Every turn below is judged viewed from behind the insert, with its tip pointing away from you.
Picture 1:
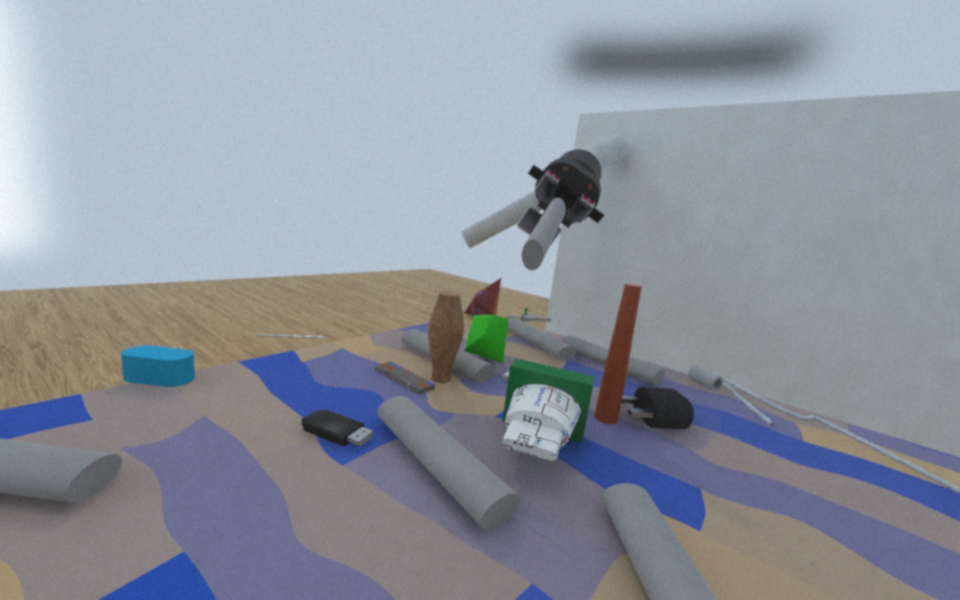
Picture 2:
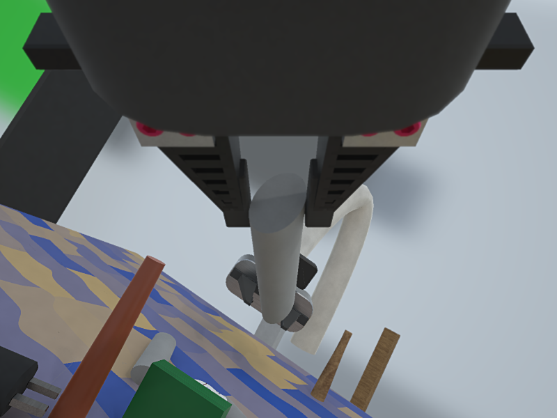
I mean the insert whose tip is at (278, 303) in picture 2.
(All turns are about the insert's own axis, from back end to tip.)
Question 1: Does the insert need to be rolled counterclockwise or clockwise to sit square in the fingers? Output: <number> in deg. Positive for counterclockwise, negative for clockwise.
29.6
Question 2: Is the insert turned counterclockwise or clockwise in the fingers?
Clockwise
